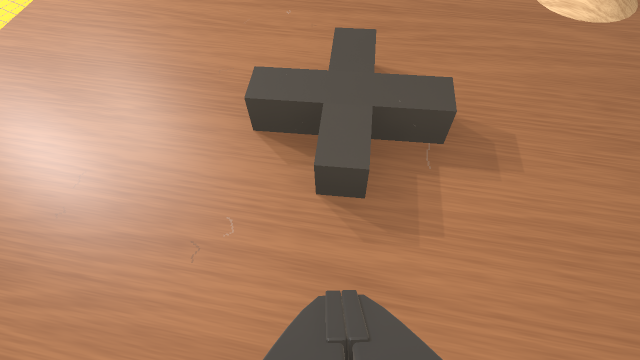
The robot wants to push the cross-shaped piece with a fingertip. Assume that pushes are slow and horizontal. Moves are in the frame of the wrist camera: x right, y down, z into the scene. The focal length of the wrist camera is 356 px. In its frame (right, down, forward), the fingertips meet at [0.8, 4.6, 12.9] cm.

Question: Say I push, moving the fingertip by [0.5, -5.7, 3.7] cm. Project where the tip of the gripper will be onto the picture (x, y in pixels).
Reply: [347, 156]

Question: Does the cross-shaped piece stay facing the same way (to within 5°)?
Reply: Yes
